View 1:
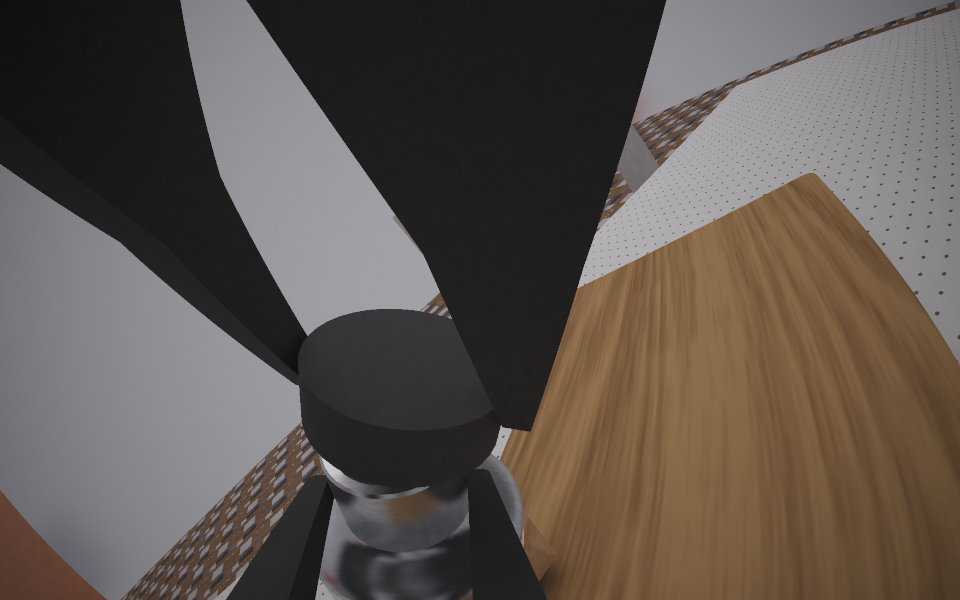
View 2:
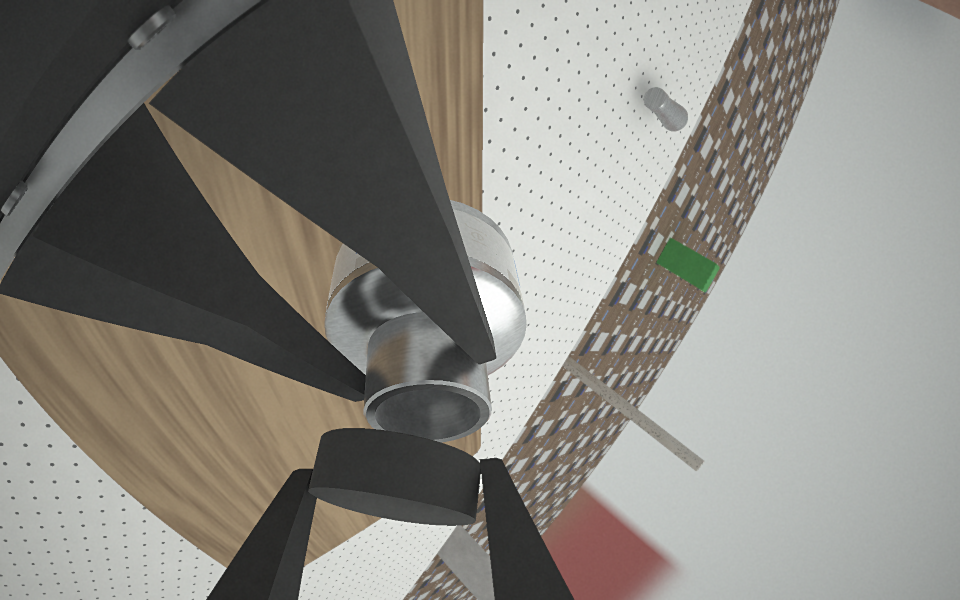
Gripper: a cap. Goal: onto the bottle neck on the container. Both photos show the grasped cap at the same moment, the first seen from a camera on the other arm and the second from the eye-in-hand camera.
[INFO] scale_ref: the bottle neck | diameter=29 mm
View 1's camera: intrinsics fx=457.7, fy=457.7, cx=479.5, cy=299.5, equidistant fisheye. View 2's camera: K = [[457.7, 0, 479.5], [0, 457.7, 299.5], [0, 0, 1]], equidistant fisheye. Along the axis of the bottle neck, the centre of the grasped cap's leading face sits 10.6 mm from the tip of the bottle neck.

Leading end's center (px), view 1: [400, 414]
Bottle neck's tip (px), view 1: [389, 439]
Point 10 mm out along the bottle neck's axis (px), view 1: [380, 400]
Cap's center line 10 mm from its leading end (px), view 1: [405, 366]
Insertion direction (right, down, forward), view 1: [0.06, 0.88, 0.47]
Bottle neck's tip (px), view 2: [427, 417]
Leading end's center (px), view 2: [400, 456]
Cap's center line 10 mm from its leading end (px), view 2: [392, 502]
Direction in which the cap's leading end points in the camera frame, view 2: [0.10, -0.81, 0.58]
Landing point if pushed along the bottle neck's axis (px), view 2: [400, 412]
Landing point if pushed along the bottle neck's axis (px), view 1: [410, 456]

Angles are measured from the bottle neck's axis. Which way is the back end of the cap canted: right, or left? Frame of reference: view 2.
It's canted left.

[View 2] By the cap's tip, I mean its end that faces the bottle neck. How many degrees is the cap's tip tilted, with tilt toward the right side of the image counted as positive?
10°

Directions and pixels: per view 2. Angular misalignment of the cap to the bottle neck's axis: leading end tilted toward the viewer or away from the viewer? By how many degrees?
Toward, 9°

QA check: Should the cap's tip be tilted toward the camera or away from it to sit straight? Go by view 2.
The tip should be tilted 9° away from the camera.

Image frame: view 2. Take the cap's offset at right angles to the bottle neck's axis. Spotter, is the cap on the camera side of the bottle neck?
Yes
